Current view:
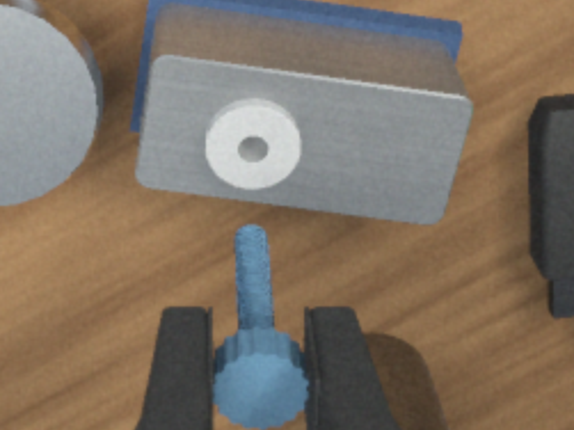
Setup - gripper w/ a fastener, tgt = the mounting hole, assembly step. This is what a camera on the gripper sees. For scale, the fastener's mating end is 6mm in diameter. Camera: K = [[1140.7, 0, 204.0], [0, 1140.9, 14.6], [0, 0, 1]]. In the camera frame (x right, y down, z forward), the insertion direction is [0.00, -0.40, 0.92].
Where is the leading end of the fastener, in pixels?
(250, 237)
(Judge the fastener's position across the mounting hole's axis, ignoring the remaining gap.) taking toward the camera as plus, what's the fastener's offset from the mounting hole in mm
-1 mm
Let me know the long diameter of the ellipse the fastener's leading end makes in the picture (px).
32
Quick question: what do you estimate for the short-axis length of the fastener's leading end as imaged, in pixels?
27
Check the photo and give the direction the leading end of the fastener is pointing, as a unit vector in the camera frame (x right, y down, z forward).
[0.00, -0.40, 0.92]
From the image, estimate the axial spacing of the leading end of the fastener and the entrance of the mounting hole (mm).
29
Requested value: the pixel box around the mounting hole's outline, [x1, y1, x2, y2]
[237, 135, 268, 162]
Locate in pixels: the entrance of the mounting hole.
(253, 149)
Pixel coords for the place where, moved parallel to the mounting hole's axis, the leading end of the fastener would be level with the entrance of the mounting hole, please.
(245, 154)
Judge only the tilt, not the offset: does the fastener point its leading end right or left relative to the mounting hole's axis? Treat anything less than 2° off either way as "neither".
neither
